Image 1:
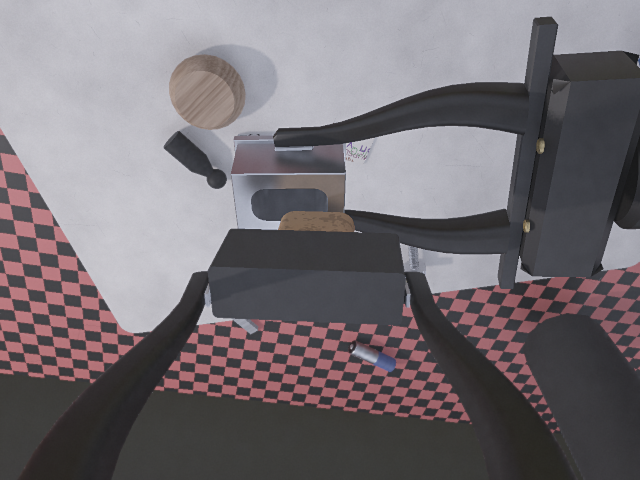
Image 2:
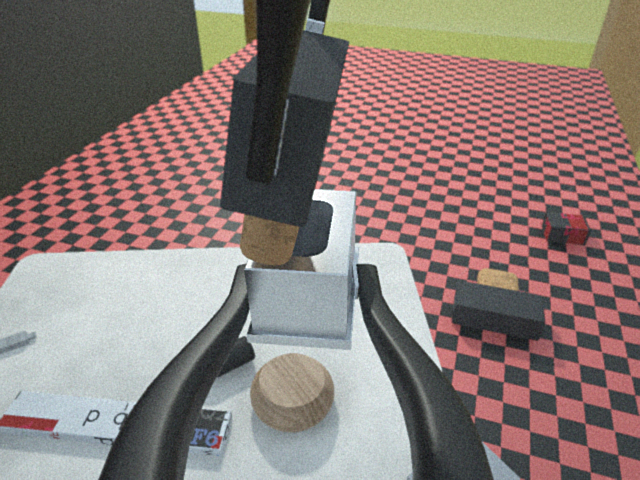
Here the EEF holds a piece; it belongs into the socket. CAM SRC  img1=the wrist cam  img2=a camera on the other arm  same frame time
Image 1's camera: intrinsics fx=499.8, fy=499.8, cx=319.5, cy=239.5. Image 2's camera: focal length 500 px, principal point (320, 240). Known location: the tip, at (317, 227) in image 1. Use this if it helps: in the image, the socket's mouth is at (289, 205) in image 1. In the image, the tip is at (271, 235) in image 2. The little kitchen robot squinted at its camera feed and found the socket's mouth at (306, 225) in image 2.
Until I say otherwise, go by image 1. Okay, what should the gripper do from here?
Tilt the piece's back end 5° right and 12° away from the camera, pivoting on its tip. Move the piece 10.7 mm left and 7.8 mm toward the camera. Then guide it straight in.

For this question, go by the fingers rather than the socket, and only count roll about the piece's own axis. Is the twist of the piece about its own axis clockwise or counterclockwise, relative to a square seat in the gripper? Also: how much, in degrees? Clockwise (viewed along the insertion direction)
0°
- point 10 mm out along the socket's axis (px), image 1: (289, 220)
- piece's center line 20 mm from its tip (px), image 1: (313, 251)
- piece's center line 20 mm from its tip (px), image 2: (283, 170)
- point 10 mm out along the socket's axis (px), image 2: (304, 196)
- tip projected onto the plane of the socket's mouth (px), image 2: (272, 245)
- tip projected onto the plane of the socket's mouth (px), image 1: (317, 221)

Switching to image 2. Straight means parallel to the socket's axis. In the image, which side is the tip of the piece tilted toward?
Left
